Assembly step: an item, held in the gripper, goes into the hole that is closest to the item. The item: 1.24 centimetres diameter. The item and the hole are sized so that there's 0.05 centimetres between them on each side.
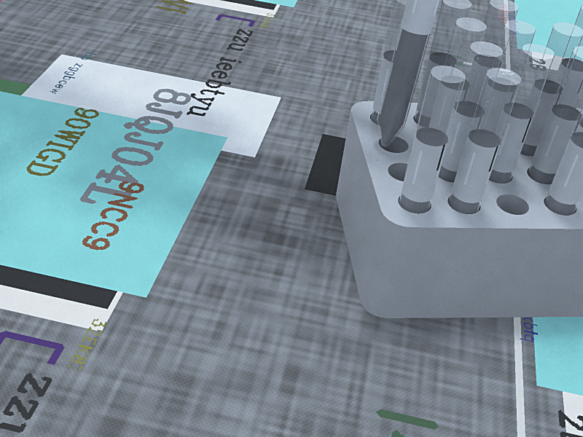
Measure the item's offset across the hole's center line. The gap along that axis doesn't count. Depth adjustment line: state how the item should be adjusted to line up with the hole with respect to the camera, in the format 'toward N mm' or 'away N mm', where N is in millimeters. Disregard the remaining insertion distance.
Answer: away 2.6 mm
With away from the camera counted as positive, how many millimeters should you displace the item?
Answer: 2.6 mm
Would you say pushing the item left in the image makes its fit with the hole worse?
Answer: Yes
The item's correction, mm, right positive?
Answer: 3.6 mm
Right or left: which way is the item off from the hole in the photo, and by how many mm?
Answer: Left, 3.6 mm
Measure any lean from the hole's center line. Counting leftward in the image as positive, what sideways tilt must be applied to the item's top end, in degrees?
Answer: 2°
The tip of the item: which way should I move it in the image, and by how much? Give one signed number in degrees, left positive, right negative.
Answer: -2°
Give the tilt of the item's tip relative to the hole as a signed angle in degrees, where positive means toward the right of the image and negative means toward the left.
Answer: -2°
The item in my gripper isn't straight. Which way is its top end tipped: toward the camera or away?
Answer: Away from the camera.
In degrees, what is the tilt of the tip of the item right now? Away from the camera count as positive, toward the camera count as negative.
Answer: -8°
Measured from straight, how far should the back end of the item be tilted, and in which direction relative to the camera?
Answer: 8°, toward the camera
